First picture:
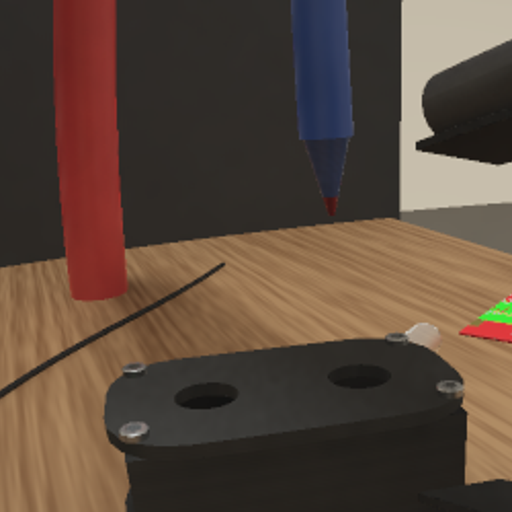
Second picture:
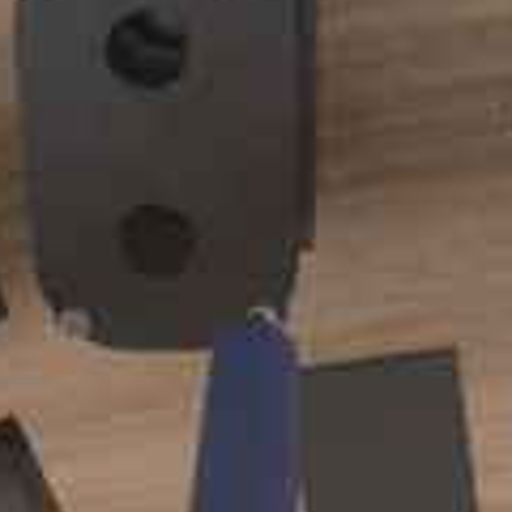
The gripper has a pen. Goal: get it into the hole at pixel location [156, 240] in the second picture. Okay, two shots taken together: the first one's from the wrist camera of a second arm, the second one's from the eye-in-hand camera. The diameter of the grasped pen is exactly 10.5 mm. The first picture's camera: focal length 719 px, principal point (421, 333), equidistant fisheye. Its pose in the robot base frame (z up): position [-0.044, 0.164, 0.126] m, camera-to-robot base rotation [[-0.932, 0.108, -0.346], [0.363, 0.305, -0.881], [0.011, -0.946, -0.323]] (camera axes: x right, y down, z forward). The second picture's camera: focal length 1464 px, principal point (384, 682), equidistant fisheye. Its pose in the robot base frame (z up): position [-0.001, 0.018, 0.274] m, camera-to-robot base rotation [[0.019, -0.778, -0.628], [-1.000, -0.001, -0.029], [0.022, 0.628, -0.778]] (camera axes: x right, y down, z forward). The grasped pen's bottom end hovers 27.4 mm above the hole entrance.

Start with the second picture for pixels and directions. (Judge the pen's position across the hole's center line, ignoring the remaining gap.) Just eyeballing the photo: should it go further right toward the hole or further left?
It should go further left.
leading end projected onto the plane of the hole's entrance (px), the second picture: (268, 235)
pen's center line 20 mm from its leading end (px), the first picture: (324, 113)
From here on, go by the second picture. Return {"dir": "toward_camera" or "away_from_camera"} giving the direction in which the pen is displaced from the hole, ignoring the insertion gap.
{"dir": "toward_camera"}
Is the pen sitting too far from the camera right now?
No
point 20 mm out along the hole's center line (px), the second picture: (139, 295)
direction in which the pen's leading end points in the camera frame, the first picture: [0.05, 0.95, 0.32]
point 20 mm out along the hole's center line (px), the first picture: (357, 271)
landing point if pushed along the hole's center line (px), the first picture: (335, 348)
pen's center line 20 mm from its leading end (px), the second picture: (253, 376)
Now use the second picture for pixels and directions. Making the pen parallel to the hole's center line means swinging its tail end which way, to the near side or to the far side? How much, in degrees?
far side, 3 degrees
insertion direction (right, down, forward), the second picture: [-0.02, -0.63, 0.78]
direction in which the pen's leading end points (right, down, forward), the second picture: [-0.05, -0.59, 0.81]
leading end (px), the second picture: (258, 313)
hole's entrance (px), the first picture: (359, 375)
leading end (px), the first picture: (331, 215)
